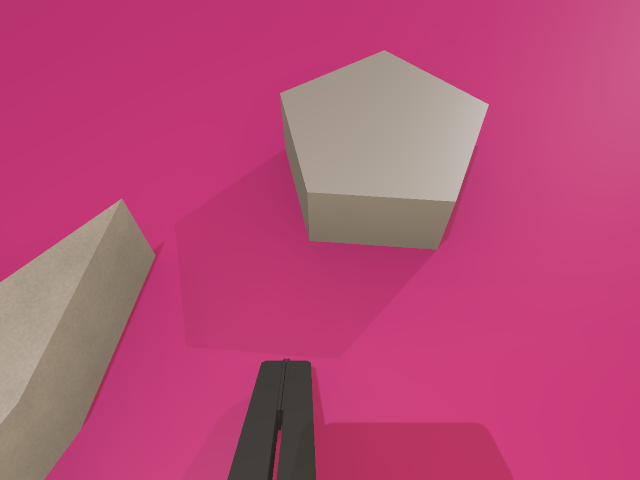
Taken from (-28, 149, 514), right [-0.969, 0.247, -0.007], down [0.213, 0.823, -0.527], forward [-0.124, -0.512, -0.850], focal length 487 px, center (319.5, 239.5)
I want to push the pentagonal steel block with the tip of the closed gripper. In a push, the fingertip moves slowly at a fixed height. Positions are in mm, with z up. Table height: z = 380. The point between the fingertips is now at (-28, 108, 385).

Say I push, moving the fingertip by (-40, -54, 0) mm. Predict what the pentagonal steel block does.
It slides along with almost no turn.

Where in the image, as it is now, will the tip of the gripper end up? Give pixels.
(369, 184)

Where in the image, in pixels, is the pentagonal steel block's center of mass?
(378, 151)

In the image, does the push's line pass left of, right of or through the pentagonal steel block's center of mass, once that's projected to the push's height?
Through it

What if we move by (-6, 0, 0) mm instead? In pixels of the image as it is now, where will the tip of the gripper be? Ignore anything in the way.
(310, 362)
